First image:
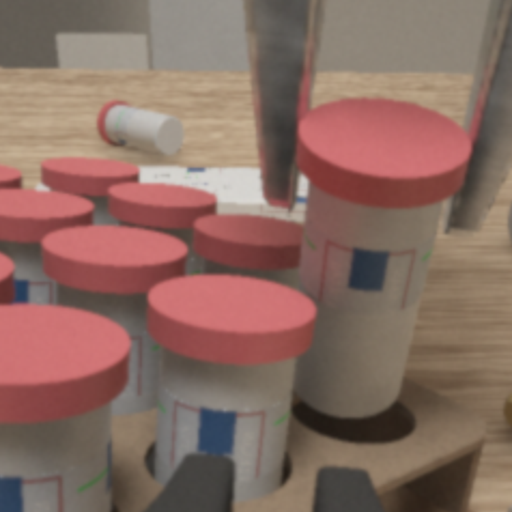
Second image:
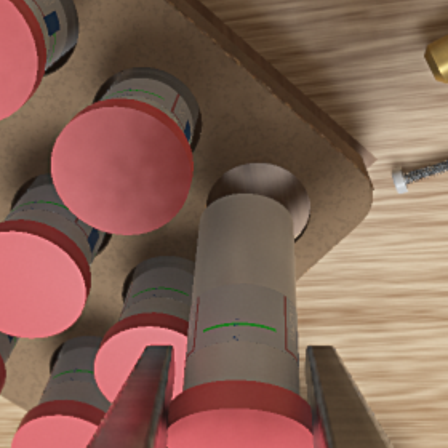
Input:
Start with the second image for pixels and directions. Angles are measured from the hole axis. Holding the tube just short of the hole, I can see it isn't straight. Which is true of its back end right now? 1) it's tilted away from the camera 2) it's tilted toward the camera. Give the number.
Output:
1
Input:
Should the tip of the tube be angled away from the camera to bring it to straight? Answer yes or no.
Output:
yes
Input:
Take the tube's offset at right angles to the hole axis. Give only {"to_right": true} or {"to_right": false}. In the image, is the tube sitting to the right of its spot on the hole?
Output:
{"to_right": false}
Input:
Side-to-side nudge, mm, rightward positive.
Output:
3 mm
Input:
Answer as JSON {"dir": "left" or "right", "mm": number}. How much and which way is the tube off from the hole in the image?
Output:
{"dir": "left", "mm": 3}
